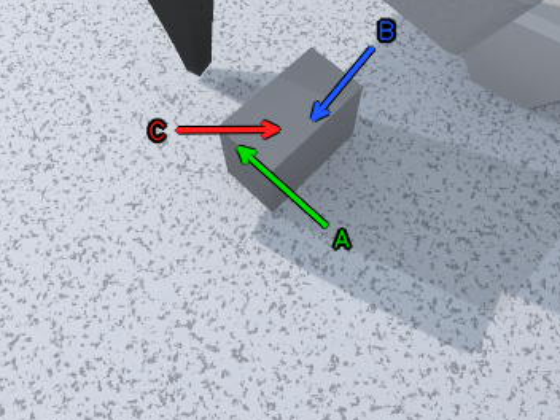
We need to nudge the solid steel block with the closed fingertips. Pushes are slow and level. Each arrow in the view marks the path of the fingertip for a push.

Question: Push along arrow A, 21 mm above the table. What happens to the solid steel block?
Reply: It slides, and turns clockwise by about 40° (seen from above).
